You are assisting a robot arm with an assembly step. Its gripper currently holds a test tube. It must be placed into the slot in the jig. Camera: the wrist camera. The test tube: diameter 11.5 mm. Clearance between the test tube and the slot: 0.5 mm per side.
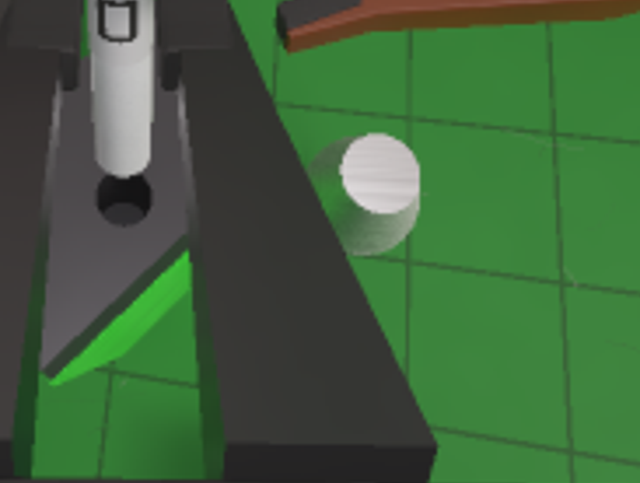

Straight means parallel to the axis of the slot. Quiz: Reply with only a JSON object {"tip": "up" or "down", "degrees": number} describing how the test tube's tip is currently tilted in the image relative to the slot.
{"tip": "down", "degrees": 16.6}

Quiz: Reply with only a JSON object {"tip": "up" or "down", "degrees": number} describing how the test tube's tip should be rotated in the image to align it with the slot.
{"tip": "up", "degrees": 16.6}

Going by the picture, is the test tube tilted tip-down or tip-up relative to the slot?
tip-down

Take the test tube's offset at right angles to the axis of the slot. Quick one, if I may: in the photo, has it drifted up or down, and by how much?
Up, 5.1 mm

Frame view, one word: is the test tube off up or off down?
up
